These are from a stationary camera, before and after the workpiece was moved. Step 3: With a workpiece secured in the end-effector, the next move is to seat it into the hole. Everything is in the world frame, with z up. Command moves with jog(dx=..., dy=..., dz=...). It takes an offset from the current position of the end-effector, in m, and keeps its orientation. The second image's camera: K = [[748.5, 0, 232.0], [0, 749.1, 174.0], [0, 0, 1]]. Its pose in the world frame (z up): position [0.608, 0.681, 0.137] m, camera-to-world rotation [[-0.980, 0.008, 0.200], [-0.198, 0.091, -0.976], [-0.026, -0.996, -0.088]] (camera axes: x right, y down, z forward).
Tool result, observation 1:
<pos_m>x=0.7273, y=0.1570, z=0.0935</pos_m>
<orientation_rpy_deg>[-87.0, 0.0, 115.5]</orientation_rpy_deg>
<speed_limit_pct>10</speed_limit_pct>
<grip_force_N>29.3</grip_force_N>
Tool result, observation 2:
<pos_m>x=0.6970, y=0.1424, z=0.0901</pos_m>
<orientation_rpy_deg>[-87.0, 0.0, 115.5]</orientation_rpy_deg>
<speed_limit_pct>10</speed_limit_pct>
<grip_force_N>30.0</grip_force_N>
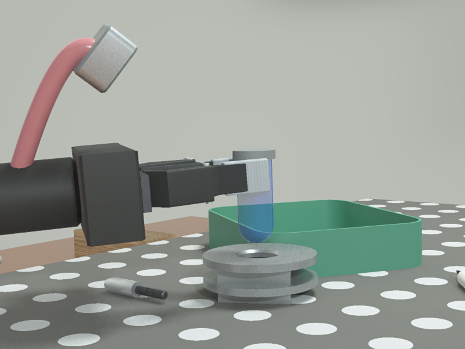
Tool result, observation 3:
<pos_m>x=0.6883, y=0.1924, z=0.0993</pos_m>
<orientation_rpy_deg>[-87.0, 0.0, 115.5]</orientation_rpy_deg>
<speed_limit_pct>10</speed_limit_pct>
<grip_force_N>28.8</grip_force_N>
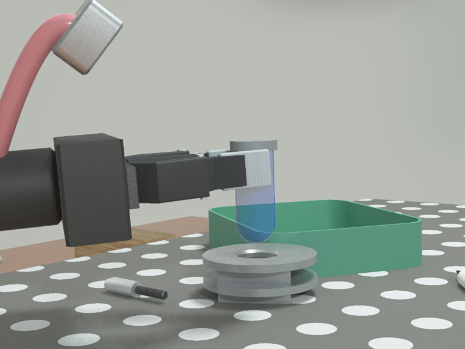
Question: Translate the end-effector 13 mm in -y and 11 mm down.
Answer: jog(dx=0.0000, dy=-0.0130, dz=-0.0110)
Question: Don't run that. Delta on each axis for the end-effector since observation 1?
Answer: x=-0.0390, y=0.0354, z=0.0058
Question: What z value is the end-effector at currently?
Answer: 0.0993 m
